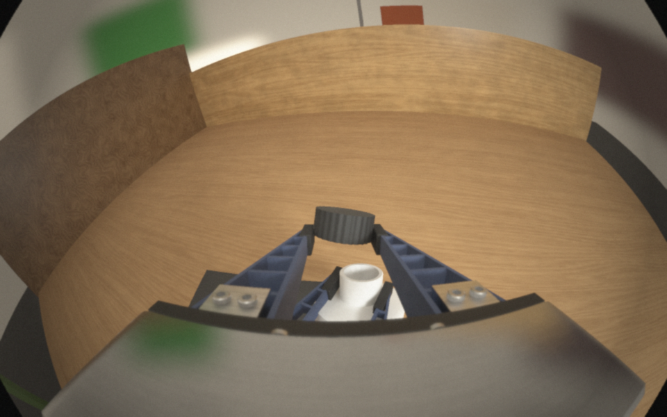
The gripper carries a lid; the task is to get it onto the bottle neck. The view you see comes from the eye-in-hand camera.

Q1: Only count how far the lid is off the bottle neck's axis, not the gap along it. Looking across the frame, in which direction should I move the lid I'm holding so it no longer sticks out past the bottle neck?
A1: To the right.
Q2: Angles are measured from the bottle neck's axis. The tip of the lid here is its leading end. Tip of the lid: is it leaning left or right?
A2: Left.
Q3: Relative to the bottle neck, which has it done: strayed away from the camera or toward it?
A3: toward
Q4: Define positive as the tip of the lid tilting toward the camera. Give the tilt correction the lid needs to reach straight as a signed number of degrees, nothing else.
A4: -5.9
